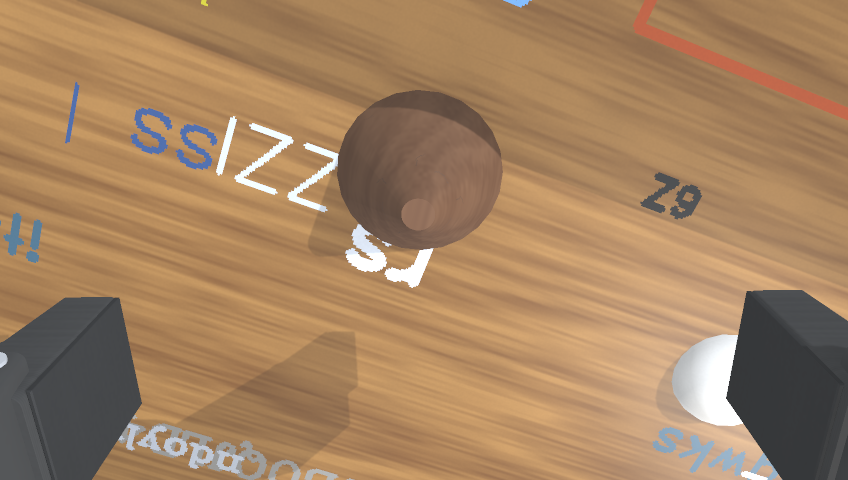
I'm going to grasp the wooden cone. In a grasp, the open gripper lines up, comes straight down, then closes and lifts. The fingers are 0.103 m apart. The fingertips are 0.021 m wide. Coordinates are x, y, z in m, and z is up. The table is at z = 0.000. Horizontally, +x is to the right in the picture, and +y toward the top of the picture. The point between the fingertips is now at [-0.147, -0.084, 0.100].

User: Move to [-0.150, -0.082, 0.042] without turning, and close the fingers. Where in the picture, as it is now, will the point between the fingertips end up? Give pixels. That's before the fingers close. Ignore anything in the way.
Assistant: [415, 216]

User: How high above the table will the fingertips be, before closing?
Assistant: 0.042 m

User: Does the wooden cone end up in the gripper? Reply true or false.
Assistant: false

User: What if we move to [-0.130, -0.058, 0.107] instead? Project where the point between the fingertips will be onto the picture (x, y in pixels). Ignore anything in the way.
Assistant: [549, 218]

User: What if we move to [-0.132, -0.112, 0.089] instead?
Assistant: [501, 437]

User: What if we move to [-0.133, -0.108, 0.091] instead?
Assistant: [501, 429]

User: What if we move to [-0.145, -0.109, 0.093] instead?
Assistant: [440, 438]

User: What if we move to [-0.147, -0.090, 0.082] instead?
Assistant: [431, 324]

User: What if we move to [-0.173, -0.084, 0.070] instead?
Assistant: [305, 272]

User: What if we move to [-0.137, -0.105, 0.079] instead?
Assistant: [476, 381]

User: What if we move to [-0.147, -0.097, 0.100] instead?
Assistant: [431, 408]
